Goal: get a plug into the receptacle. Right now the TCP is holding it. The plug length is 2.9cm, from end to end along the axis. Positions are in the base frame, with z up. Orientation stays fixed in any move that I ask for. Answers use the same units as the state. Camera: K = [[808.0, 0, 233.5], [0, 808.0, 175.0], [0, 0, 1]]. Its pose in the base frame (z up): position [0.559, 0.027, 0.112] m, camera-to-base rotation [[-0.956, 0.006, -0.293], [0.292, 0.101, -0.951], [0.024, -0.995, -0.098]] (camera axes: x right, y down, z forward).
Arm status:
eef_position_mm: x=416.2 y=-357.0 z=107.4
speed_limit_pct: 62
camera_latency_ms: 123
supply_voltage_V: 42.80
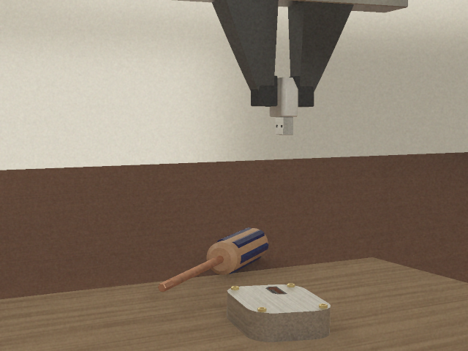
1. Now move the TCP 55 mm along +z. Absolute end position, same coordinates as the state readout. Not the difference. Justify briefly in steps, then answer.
Now at x=416.2 y=-357.0 z=107.4
Move by x=0.0 y=0.0 z=55.0
x: 416.2 + 0.0 = 416.2
y: -357.0 + 0.0 = -357.0
z: 107.4 + 55.0 = 162.4
=> x=416.2 y=-357.0 z=162.4
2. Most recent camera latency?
123 ms
